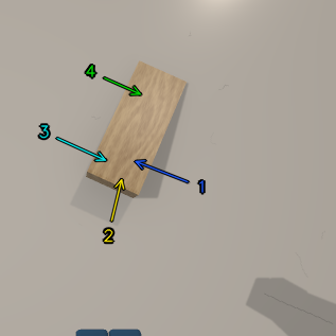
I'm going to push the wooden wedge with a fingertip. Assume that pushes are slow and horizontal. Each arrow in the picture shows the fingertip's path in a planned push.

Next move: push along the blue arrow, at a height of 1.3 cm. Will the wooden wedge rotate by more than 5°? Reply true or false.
true
